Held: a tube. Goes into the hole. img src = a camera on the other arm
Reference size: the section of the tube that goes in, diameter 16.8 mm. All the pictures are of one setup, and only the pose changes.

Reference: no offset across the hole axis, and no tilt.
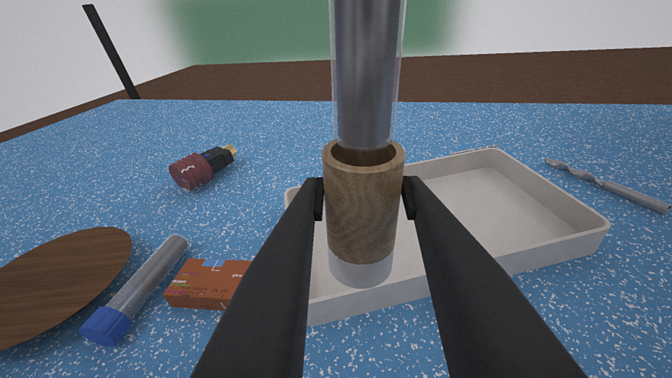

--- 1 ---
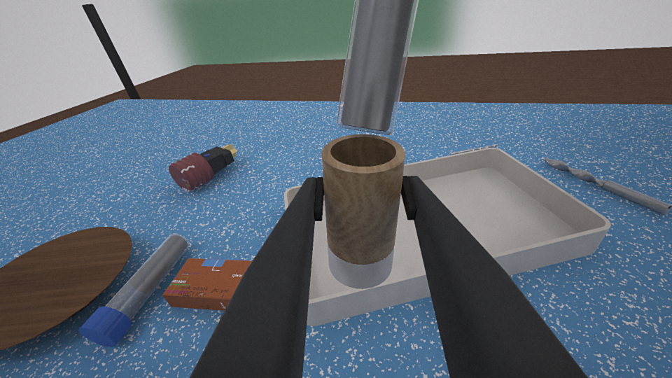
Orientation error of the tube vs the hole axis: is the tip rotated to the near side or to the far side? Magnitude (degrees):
22° to the near side
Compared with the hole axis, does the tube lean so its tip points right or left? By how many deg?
8° left
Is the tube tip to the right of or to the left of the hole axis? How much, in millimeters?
0.0 mm
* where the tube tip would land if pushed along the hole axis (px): (363,143)
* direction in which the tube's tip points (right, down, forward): [-0.16, 0.97, 0.21]

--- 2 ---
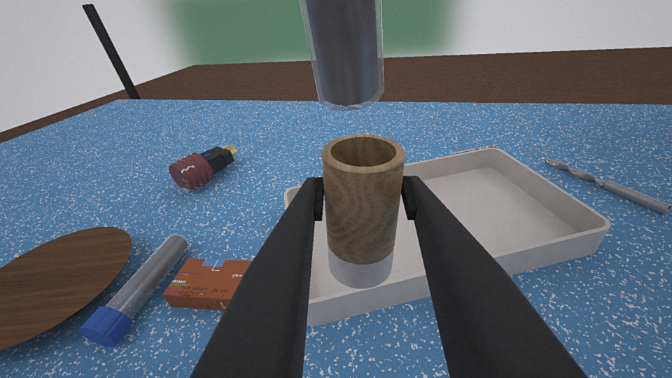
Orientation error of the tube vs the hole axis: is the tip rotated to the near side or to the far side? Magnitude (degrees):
9° to the far side
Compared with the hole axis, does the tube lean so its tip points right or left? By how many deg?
6° right
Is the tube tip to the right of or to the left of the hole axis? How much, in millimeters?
3.4 mm left
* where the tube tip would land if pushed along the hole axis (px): (351,151)
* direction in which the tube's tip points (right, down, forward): [0.13, 0.74, 0.66]

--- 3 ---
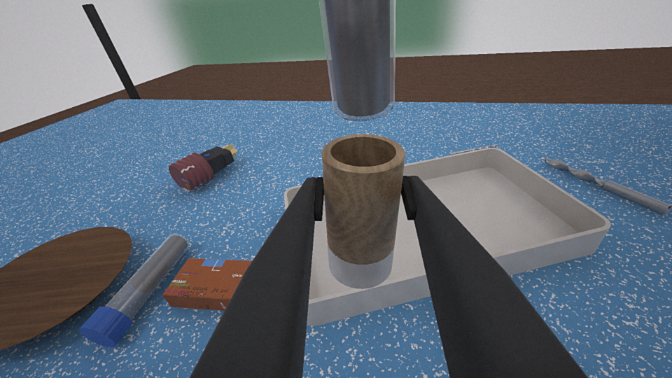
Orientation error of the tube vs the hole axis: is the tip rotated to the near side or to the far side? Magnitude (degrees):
6° to the far side
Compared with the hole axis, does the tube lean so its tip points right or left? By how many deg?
5° right
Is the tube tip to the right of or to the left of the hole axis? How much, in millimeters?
0.1 mm left
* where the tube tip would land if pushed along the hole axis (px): (362,144)
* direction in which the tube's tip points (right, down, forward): [0.11, 0.77, 0.62]

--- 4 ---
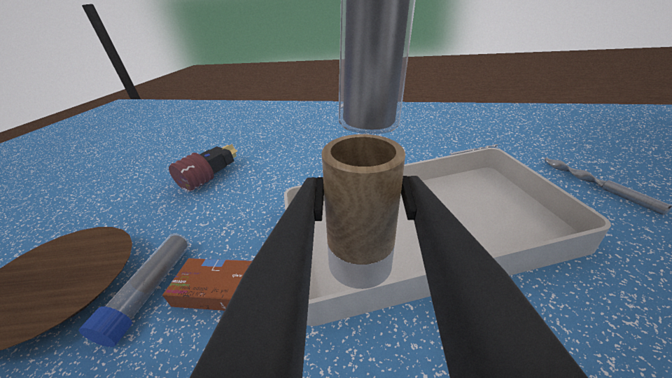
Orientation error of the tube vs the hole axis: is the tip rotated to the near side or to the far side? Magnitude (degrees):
5° to the near side
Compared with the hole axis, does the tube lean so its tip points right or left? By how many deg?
2° left
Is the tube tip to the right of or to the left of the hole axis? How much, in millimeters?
1.3 mm right
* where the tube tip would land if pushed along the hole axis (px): (367,148)
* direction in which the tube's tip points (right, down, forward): [-0.02, 0.87, 0.49]

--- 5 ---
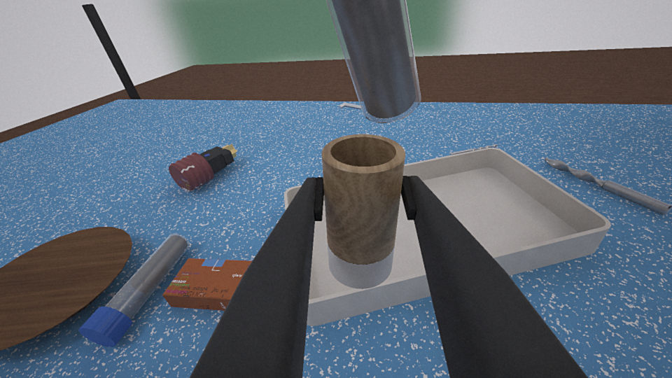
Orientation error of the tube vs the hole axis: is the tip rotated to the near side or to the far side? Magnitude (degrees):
14° to the far side
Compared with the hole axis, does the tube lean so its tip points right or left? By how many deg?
16° right
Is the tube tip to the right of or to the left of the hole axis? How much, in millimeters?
7.5 mm right
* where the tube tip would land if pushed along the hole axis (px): (389,139)
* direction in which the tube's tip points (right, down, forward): [0.33, 0.66, 0.67]

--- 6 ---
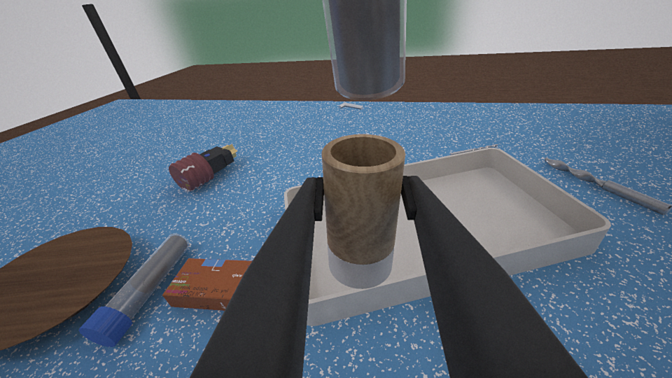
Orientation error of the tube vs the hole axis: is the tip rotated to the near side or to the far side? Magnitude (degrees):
9° to the far side
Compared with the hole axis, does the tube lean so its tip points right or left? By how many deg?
6° right
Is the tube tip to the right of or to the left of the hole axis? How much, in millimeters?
1.2 mm right
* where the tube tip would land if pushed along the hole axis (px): (367,154)
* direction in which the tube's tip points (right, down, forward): [0.14, 0.74, 0.66]

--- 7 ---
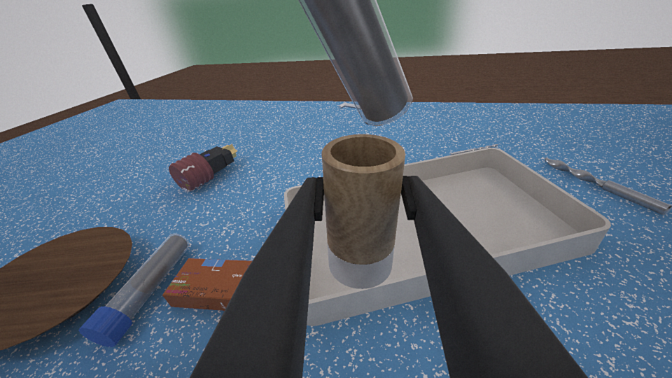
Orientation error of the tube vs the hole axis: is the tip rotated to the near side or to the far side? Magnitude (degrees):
13° to the far side
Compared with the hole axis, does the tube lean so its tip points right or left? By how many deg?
25° right
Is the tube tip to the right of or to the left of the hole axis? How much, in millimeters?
6.7 mm right
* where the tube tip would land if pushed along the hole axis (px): (386,130)
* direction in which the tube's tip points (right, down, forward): [0.47, 0.64, 0.60]
